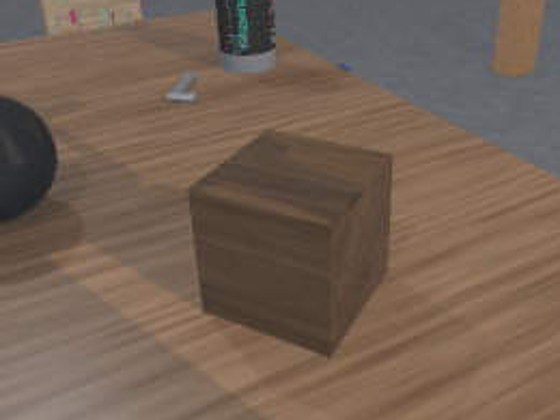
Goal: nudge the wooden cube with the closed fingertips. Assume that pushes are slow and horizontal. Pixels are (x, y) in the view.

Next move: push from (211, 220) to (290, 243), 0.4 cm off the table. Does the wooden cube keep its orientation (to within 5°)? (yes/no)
no
